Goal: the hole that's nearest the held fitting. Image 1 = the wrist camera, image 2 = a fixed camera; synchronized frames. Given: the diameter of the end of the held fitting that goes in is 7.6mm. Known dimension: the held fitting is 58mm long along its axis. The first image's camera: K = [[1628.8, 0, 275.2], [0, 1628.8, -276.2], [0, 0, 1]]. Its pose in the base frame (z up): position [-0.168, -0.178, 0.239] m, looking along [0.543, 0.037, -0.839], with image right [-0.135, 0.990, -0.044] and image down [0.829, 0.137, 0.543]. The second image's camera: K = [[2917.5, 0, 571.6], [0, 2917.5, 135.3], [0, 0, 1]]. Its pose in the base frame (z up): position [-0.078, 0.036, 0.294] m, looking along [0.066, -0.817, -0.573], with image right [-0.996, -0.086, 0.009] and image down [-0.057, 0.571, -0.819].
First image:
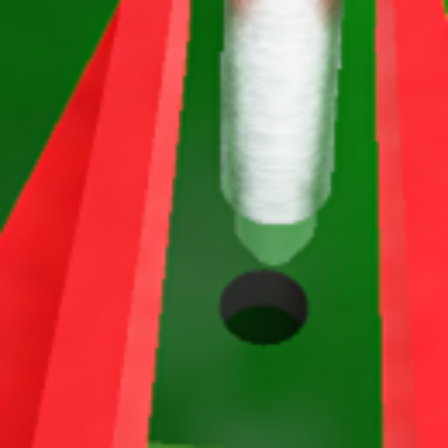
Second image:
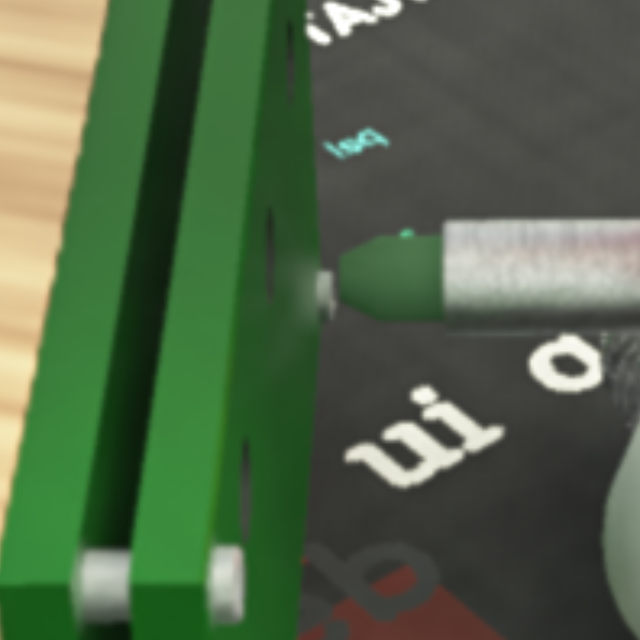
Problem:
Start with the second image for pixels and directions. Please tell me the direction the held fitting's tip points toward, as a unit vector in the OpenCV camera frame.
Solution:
[-1.00, 0.01, -0.02]

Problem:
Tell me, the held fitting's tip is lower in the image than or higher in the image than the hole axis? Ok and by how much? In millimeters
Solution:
Lower, 2.1 mm

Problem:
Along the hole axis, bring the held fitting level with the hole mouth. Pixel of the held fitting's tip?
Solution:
(270, 279)

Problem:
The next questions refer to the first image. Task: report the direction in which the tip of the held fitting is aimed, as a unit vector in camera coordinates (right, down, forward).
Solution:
[-0.03, 0.84, 0.54]

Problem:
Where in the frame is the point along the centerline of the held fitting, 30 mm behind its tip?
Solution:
(282, 15)

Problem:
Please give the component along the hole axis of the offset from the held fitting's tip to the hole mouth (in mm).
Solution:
6.1 mm

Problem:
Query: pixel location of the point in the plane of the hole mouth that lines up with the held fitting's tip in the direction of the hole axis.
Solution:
(271, 289)

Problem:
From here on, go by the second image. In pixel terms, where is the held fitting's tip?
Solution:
(340, 278)

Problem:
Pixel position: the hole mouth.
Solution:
(270, 255)

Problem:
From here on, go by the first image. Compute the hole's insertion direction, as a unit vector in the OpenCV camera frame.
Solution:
[-0.03, 0.84, 0.54]

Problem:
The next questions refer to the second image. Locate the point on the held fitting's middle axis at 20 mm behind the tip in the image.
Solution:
(566, 277)

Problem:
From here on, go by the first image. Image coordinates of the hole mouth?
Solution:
(263, 306)

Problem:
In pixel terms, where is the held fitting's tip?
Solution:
(273, 247)

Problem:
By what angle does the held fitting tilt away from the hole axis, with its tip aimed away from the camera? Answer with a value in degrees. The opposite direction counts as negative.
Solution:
0.0
